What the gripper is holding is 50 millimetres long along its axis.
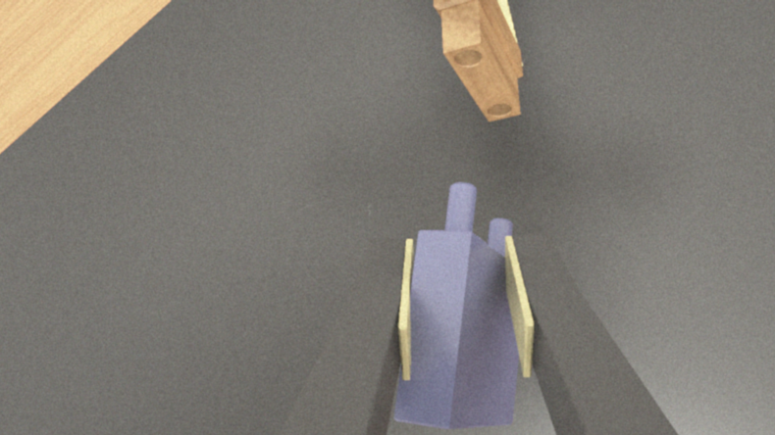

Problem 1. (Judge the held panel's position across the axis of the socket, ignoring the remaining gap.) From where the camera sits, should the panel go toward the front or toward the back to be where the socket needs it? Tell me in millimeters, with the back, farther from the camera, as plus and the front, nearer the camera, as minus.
+12.7 mm

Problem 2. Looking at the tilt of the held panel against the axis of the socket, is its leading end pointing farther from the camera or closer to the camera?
Closer

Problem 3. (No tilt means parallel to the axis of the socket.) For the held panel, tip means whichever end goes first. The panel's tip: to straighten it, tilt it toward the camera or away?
Away, by 5.6°.

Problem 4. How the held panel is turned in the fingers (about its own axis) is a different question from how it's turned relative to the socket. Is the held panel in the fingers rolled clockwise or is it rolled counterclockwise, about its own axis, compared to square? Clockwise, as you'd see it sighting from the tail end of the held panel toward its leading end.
Counterclockwise

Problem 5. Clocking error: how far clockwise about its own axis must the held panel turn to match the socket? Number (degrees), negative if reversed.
0.5
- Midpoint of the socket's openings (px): (485, 86)
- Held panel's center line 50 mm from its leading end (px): (460, 421)
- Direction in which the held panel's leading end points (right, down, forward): [0.12, -0.97, 0.20]
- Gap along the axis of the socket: 40.1 mm
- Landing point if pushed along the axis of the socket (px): (474, 60)
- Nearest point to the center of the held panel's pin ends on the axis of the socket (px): (494, 222)
